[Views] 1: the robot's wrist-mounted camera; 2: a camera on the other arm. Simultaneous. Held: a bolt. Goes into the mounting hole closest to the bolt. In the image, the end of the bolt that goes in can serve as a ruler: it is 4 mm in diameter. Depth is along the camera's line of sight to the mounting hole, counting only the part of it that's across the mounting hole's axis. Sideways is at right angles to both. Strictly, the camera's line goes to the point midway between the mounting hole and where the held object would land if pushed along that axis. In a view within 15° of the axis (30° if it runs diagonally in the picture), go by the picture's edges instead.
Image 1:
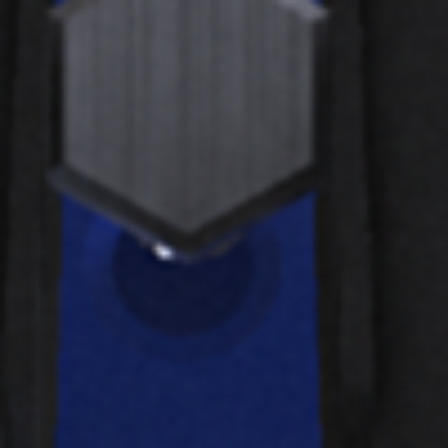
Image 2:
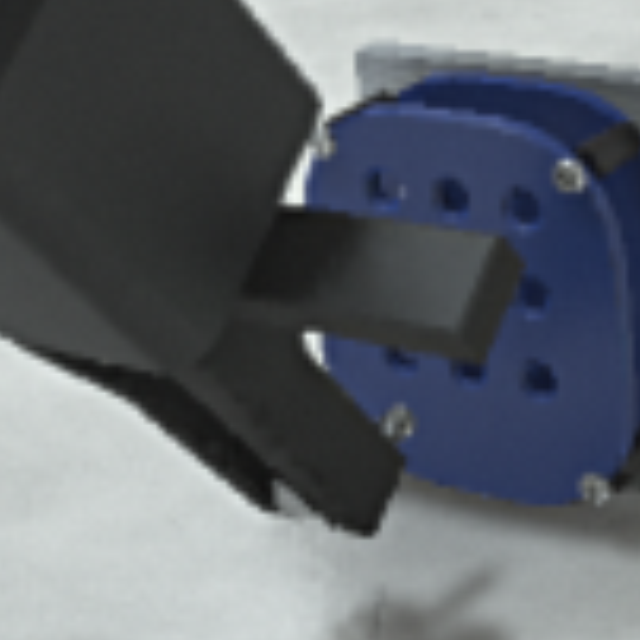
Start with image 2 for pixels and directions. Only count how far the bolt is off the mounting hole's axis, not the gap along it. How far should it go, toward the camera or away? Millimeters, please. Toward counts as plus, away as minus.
+0.7 mm
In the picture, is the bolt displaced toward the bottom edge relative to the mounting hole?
Yes
